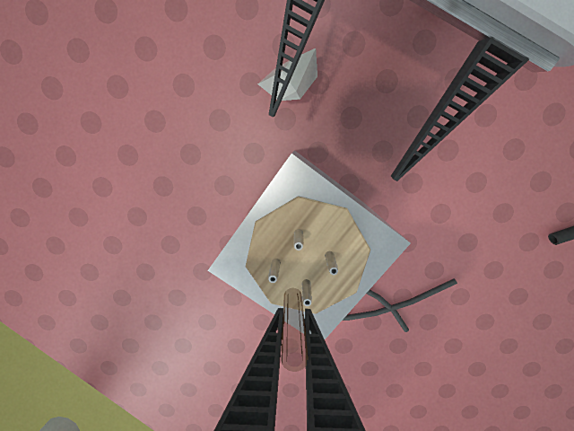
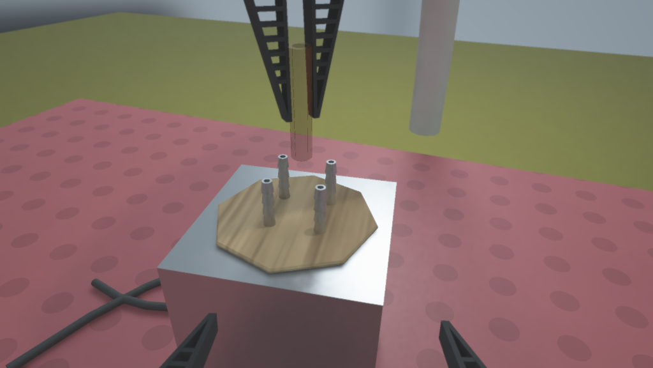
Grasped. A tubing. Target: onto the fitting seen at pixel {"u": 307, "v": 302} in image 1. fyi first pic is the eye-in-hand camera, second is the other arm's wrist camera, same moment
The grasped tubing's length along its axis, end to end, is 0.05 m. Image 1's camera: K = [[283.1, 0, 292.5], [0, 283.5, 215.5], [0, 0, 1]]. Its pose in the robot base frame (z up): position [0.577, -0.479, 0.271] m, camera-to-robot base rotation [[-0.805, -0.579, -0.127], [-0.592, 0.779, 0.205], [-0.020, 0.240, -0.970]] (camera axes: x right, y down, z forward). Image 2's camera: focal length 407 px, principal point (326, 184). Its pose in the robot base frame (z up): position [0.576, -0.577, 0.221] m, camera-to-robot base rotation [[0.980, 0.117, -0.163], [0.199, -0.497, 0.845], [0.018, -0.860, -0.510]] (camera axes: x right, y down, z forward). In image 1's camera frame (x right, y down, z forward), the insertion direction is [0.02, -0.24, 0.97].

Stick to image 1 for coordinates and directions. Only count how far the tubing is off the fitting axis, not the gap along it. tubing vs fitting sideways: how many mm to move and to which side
8 mm, right
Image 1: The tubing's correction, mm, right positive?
8 mm
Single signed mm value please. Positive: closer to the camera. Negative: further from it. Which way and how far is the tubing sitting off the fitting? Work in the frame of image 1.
4
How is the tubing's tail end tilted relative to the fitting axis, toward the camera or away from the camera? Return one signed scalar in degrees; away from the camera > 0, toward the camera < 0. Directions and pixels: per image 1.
-4
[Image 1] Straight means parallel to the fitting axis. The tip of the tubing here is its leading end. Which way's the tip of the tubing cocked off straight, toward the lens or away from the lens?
Away
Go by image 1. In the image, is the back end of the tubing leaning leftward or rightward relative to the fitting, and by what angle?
Rightward, 2°
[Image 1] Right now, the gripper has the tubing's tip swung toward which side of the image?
Left
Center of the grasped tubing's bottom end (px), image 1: (292, 296)
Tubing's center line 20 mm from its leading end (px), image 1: (293, 315)
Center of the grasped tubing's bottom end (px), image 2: (301, 156)
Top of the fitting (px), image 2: (282, 156)
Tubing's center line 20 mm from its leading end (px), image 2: (300, 116)
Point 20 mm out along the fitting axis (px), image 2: (281, 115)
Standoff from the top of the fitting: 1 mm
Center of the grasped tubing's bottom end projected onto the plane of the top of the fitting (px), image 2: (301, 157)
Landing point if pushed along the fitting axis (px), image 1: (292, 295)
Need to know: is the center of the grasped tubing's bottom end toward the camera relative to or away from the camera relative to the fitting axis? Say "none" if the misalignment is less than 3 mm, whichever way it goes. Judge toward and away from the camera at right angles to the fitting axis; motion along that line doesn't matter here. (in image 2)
none
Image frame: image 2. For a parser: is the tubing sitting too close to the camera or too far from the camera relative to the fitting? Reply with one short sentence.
It is too close to the camera.
